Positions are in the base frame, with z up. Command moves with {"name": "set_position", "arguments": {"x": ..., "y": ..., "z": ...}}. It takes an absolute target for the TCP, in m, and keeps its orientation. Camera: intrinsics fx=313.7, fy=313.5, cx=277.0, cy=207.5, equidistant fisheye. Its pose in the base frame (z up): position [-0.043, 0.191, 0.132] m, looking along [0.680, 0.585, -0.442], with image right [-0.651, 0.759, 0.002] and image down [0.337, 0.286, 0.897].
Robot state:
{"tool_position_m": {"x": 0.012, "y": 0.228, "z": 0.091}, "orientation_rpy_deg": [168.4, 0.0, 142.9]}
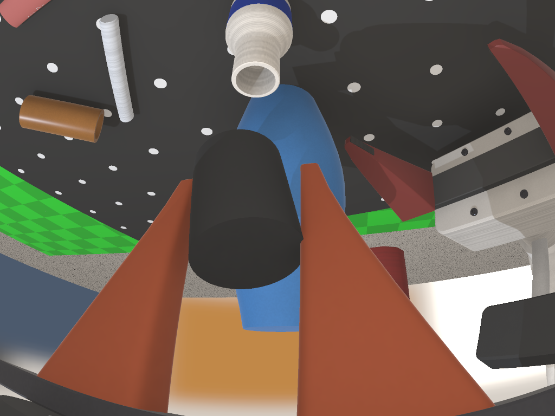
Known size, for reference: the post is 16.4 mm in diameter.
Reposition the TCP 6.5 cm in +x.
{"name": "set_position", "arguments": {"x": 0.077, "y": 0.228, "z": 0.091}}

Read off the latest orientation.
[168.4, 0.0, 142.9]

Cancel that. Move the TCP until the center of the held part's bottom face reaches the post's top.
{"name": "set_position", "arguments": {"x": 0.013, "y": 0.232, "z": 0.054}}
